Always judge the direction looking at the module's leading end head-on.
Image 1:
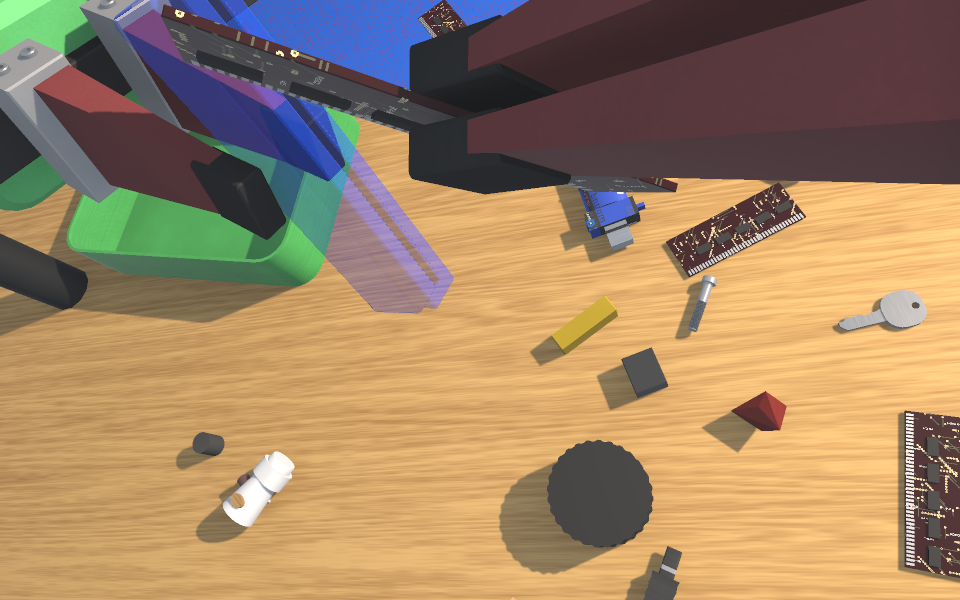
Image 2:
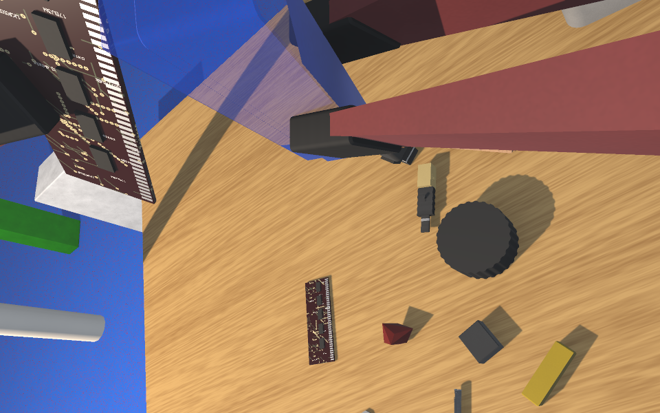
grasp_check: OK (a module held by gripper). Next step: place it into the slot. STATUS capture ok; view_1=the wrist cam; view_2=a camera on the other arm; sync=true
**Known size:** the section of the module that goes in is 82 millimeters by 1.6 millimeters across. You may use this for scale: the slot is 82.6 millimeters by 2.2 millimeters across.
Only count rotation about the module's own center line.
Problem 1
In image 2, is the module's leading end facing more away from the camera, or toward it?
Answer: Toward
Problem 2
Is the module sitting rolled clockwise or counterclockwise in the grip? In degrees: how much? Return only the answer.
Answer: Counterclockwise, 12°
